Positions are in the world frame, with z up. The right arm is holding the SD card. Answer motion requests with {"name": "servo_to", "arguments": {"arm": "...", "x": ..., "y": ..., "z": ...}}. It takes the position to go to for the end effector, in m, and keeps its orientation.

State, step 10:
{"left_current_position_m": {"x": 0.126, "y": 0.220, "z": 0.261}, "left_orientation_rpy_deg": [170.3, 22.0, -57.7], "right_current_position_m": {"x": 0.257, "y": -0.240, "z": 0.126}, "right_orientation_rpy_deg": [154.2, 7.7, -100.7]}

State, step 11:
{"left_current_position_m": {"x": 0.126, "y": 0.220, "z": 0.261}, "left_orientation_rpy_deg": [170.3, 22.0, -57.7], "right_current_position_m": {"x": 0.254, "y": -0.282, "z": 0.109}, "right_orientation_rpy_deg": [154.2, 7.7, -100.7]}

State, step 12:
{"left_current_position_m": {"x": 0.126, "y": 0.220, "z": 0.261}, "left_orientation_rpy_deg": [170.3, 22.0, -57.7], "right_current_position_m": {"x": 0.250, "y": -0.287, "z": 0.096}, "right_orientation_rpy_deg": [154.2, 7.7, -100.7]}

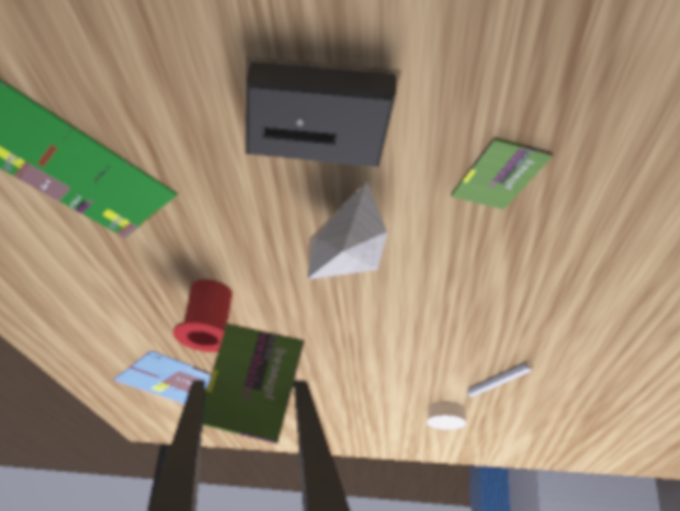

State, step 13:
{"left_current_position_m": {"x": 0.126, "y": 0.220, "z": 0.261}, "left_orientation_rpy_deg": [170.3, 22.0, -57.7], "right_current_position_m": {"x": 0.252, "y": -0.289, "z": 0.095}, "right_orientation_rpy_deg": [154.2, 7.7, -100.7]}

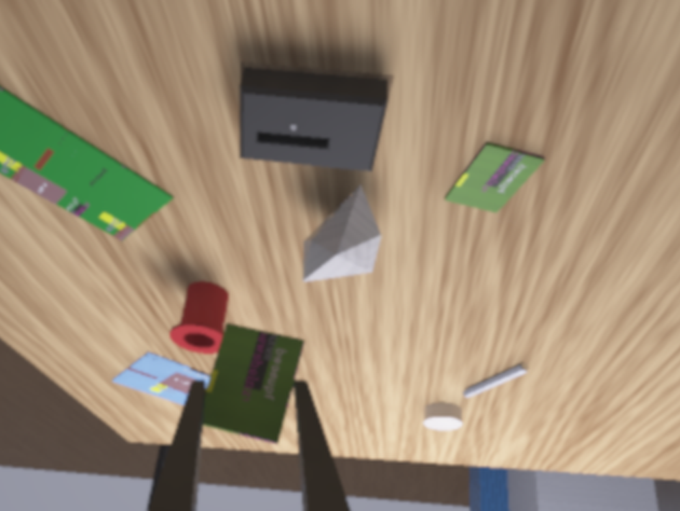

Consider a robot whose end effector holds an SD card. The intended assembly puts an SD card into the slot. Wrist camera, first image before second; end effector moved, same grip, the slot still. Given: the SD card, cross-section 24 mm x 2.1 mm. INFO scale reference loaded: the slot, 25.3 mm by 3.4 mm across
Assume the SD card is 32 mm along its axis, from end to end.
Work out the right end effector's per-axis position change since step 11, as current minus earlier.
{"x": -0.002, "y": -0.007, "z": -0.014}
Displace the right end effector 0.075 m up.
{"name": "servo_to", "arguments": {"arm": "right", "x": 0.252, "y": -0.289, "z": 0.170}}
